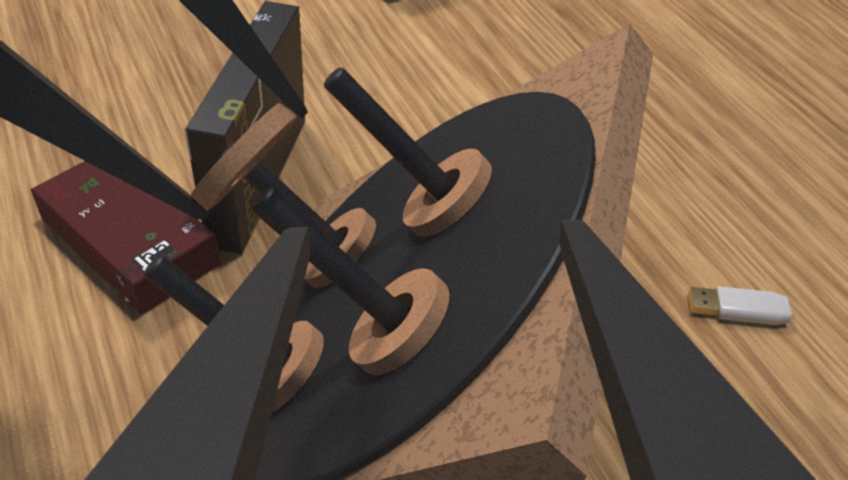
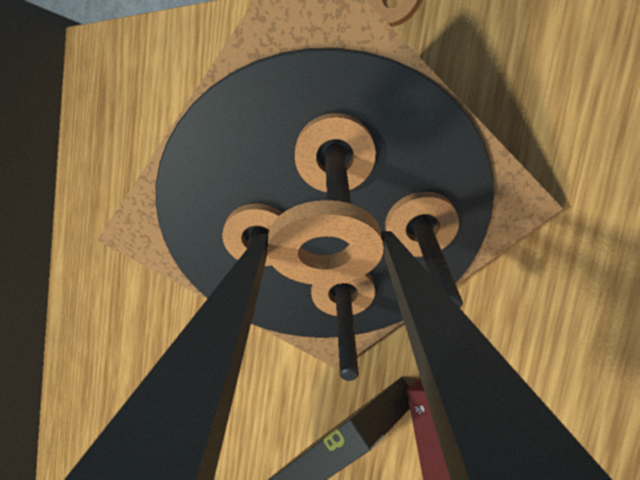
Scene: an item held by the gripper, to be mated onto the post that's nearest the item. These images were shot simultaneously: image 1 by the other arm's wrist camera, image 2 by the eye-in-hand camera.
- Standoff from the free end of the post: 8 mm
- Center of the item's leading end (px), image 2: (324, 239)
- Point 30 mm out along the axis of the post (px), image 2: (346, 286)
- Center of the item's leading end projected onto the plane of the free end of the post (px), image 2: (324, 225)
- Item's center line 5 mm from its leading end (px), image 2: (325, 251)
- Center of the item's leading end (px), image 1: (253, 163)
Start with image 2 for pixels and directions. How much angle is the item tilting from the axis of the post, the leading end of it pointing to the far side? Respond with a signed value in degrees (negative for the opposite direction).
-15
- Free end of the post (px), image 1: (260, 197)
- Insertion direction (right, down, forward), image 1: [0.66, 0.64, 0.40]
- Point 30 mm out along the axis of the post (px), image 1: (174, 120)
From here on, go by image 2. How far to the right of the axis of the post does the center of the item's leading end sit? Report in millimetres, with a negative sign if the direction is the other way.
-5
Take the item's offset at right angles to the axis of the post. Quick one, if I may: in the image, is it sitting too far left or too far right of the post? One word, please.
left
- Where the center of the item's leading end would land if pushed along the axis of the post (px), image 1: (274, 182)
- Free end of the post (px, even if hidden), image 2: (340, 224)
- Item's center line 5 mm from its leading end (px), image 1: (239, 150)
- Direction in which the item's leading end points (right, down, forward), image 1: [0.71, 0.69, 0.15]
